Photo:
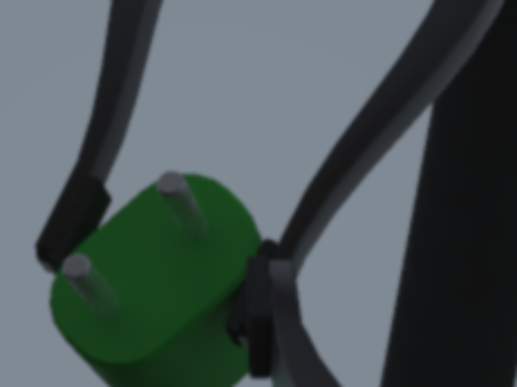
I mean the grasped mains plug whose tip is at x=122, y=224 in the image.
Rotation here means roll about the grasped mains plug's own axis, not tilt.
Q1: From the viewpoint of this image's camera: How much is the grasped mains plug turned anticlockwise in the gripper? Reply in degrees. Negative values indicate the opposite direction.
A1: -25
